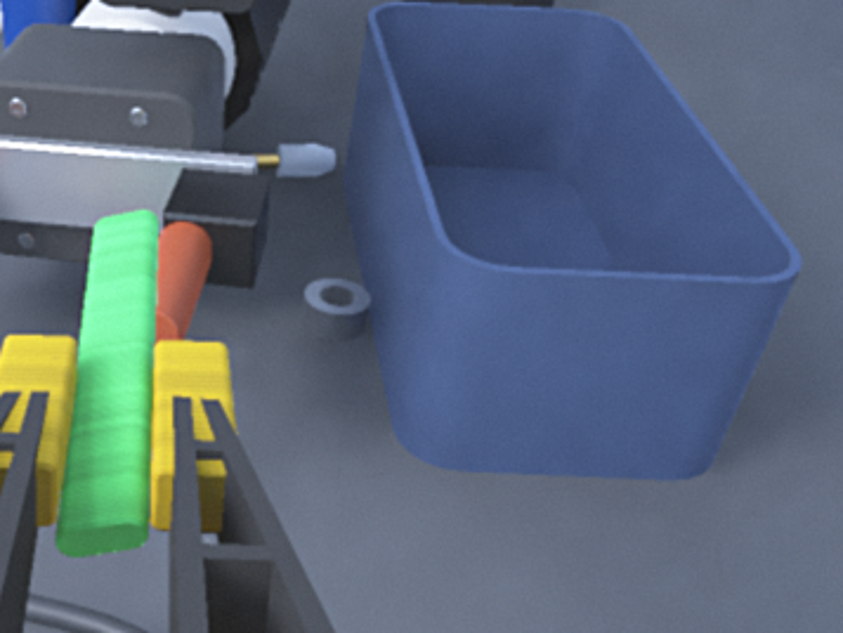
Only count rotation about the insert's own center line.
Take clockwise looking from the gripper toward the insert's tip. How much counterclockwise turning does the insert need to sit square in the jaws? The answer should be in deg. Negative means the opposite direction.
-15
